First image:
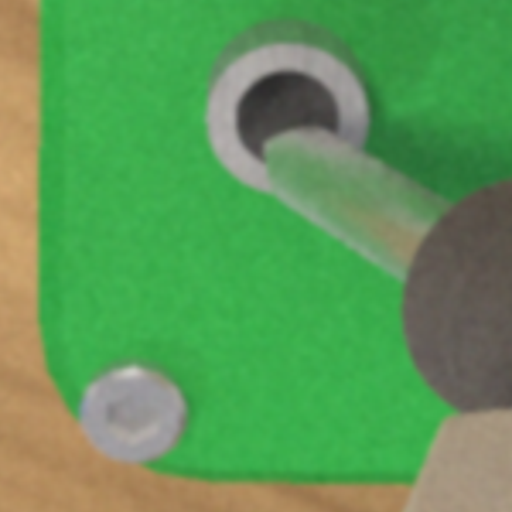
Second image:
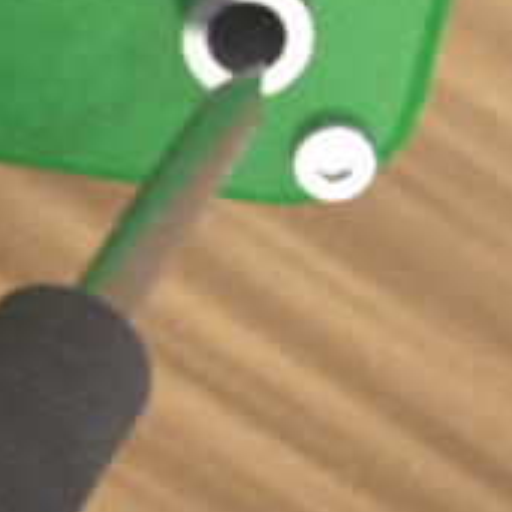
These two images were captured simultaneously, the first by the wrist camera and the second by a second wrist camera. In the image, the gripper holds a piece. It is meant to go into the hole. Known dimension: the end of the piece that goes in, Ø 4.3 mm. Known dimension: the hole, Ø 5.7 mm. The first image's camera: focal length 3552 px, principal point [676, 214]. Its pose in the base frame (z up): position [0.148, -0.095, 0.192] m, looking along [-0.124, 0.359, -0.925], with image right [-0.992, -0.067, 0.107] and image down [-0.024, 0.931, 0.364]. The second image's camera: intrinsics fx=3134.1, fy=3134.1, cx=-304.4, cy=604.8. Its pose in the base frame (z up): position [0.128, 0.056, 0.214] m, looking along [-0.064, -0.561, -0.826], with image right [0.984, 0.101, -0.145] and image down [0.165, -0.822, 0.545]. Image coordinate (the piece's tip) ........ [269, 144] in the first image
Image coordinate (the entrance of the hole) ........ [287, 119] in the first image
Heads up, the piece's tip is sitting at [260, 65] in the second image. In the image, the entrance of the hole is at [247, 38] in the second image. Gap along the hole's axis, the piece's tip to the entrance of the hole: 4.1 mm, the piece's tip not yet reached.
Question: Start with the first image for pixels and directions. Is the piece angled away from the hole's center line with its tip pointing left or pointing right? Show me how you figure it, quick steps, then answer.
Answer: Tip at [269, 144]
30 mm back along its center line: [466, 266]
If it were straight, that would be at [270, 373]
The difference has a component of 196.5 px right
At about 22.11 px/mm, that's 196.5 / 22.11 = 8.9 mm
Its tail end leans asin(8.9 / 30) = 17° that way, so its tip points left
Final answer: left

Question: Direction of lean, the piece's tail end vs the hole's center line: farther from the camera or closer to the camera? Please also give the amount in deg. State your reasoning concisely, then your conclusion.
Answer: Tip at [269, 144]
30 mm back along its center line: [466, 266]
If it were straight, that would be at [270, 373]
The difference has a component of 89.8 px closer to the camera
At about 20.28 px/mm, that's 89.8 / 20.28 = 4.4 mm
Its tail end leans asin(4.4 / 30) = 8° that way, so its tip points farther from the camera
Final answer: closer, 8°
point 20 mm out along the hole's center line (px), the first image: [289, 258]
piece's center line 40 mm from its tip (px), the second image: [45, 390]
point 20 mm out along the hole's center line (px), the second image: [246, 163]
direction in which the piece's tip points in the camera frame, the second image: [0.44, -0.60, 0.67]
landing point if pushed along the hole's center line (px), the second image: [260, 41]
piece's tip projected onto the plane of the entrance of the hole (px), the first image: [269, 118]

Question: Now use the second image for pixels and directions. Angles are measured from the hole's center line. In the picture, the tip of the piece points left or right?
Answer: right

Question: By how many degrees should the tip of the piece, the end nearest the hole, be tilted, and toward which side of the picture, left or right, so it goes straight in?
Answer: 18° to the left
